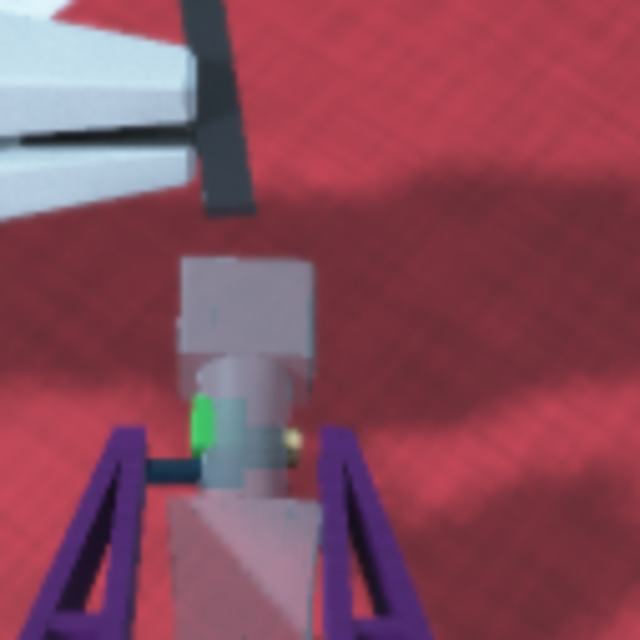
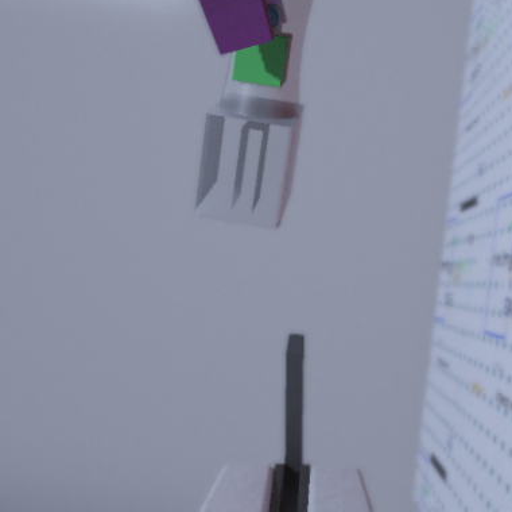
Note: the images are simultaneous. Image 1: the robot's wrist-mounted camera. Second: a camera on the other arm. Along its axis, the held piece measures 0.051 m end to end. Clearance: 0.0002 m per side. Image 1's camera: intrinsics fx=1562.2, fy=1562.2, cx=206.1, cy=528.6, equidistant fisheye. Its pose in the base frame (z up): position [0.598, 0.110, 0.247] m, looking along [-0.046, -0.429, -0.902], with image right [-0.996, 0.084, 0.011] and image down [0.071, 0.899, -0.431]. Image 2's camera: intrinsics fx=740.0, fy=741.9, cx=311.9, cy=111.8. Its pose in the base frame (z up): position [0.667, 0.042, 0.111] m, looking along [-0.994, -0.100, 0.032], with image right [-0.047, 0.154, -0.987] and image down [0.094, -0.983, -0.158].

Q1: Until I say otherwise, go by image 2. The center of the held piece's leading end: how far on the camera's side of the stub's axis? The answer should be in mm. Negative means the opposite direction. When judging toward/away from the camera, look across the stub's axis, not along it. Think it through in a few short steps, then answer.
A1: Image 2: leading end at (245, 204), stub at (295, 343)
Image 1: leading end at (246, 283), stub at (230, 211)
Let g be the gap along the axis, d the offset away from image 2's camera, and s the offset to the right in image 2
s ≈ -5.7 mm
In image 2 it looks 14.9 mm out along the axis: 0.92 g + 0.39 d + 0.01 s = 14.9
In image 1 it looks 0.6 mm across the axis (right is positive): 1.0 d - 0.01 s = 0.6
Solving: g = 16.0 mm, d = 0.5 mm
=> -0.5

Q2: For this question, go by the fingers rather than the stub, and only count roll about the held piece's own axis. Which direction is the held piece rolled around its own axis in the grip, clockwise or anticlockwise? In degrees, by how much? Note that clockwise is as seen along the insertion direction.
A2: 3° clockwise

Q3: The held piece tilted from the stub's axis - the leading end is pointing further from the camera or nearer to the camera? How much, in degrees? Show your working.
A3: If it were straight, the held piece would be seen about 78° from end-on
It's seen about 70° from end-on
Its back end leans 78 - 70 = 8° nearer to the camera, so its leading end points further from the camera
=> 8° further
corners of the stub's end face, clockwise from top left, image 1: (204, 207), (256, 204), (256, 216), (205, 219)
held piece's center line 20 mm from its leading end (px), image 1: (244, 461)
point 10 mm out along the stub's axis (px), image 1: (239, 278)
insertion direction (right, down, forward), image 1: [-0.08, -0.83, 0.55]
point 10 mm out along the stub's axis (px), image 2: (296, 257)
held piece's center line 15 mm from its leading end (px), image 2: (263, 73)
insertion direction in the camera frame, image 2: [-0.01, 1.00, 0.09]
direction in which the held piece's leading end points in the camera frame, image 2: [-0.15, 0.97, 0.21]
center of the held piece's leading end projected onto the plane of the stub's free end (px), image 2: (245, 341)
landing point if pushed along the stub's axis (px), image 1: (231, 173)
